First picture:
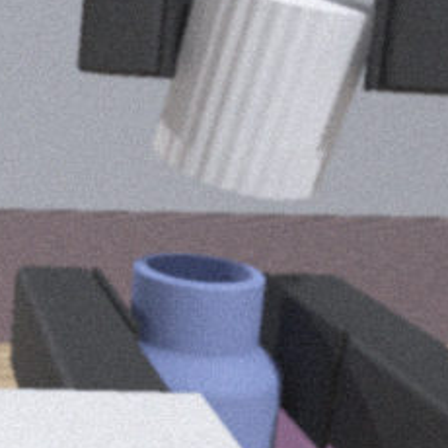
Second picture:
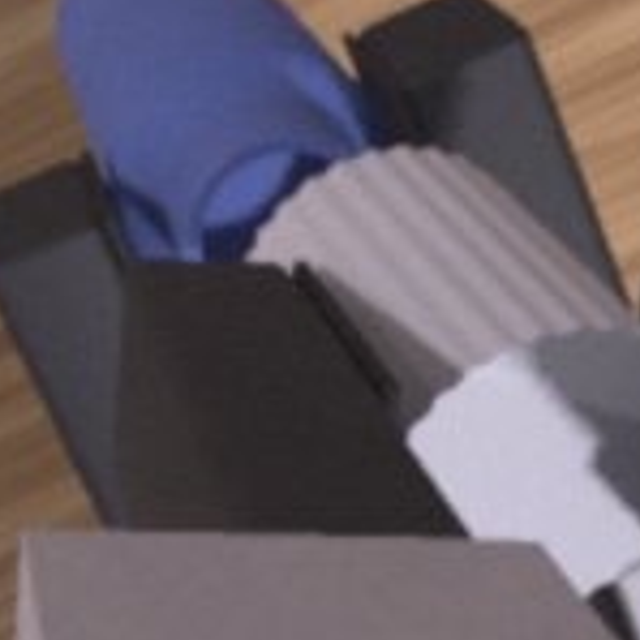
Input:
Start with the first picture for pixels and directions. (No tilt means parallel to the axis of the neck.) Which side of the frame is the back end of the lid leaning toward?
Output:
Right

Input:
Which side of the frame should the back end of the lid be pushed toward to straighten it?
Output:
Left

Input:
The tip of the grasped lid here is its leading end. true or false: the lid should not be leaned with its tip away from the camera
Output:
true

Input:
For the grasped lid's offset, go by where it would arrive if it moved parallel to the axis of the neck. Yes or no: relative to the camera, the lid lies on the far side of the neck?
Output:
Yes

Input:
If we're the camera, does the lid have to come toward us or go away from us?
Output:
toward us

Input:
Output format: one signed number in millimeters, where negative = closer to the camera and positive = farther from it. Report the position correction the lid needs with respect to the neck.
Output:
-1.8

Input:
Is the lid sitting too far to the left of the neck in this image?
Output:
No
